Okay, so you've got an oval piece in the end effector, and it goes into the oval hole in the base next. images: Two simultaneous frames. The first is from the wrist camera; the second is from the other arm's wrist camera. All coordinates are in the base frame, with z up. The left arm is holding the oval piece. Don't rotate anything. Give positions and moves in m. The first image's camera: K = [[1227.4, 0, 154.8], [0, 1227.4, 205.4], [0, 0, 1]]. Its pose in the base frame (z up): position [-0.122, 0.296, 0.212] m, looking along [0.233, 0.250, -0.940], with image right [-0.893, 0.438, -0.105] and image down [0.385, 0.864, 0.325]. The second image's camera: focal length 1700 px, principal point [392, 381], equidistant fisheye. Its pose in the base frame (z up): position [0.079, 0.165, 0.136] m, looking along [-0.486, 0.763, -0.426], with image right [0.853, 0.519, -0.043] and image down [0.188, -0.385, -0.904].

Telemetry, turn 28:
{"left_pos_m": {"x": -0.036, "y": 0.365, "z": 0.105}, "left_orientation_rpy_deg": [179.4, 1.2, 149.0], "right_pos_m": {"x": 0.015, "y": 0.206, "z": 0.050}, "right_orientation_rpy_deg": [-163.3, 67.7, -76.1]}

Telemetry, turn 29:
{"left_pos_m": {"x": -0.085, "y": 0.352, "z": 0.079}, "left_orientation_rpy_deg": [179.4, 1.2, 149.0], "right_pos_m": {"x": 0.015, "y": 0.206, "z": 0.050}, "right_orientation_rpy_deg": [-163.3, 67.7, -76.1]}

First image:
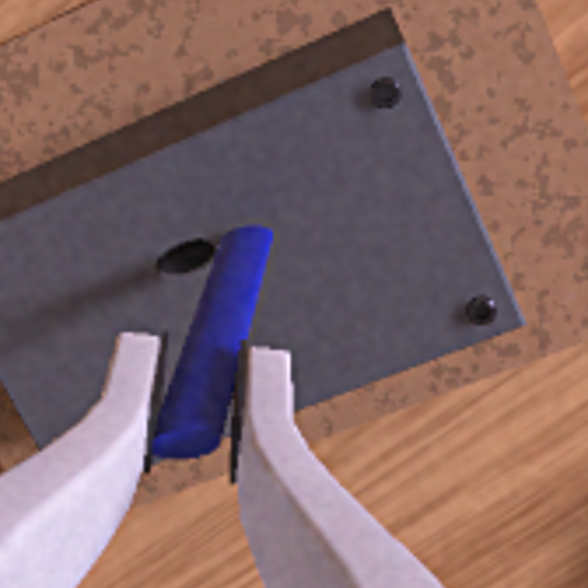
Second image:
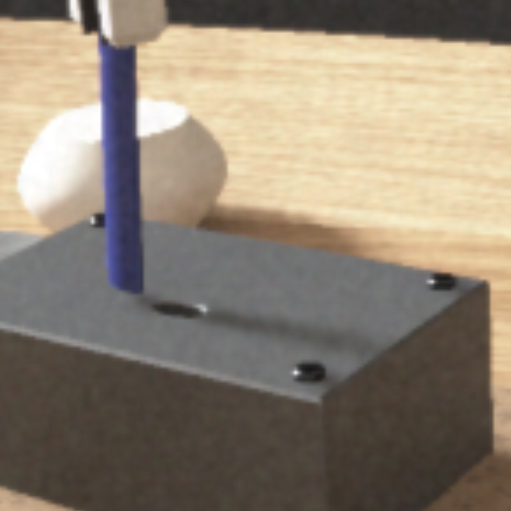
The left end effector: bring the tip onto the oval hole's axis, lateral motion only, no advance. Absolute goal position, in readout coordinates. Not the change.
{"x": -0.074, "y": 0.352, "z": 0.079}
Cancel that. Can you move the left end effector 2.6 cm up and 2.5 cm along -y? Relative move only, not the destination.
{"x": 0.000, "y": -0.025, "z": 0.026}
